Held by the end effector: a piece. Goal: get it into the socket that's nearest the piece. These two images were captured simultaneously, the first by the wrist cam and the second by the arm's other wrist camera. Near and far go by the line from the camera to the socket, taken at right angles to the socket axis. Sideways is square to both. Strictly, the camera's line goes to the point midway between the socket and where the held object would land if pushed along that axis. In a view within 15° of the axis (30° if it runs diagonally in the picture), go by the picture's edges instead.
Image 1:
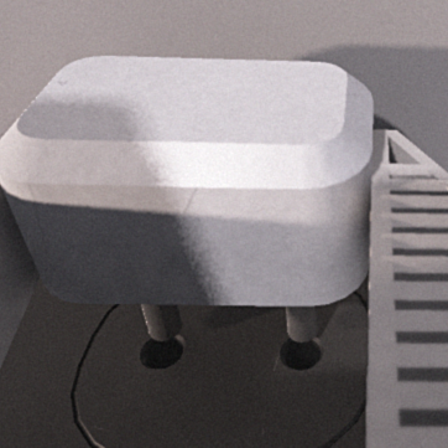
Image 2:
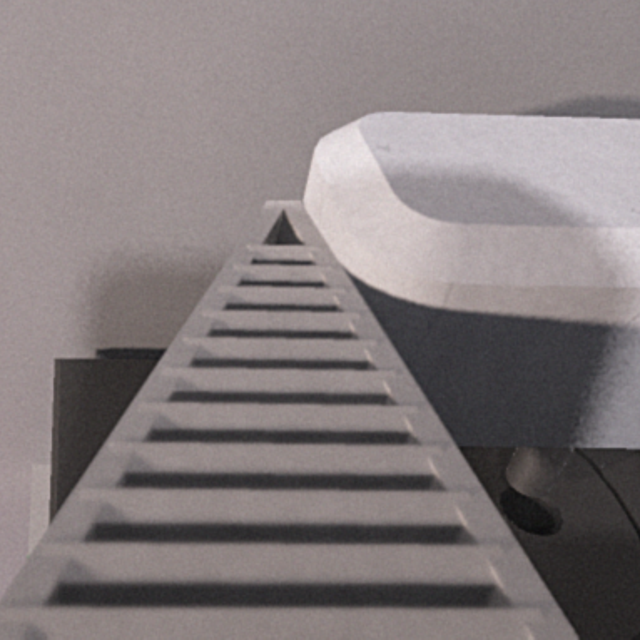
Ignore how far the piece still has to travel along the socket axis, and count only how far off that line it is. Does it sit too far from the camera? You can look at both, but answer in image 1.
Yes.
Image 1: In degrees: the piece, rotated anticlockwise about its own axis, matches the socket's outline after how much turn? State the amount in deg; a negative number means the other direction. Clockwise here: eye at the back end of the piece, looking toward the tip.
0
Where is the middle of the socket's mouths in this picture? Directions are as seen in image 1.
(232, 351)
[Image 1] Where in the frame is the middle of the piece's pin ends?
(235, 330)
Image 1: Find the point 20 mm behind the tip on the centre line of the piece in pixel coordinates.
(217, 225)
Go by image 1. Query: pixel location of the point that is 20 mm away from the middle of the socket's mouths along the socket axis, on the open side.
(213, 247)
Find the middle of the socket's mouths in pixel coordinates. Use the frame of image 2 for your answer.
(440, 509)
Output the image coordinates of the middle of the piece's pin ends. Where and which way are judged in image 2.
(436, 482)
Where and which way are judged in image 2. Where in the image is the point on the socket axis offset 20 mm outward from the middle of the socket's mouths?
(504, 370)
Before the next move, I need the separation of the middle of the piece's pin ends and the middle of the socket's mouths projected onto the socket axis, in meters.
0.0014
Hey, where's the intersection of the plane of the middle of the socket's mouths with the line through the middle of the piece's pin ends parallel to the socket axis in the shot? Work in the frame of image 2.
(433, 490)
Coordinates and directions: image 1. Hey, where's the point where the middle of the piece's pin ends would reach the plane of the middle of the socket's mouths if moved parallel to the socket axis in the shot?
(236, 336)
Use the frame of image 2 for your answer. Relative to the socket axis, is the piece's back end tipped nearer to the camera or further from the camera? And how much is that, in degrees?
0 degrees
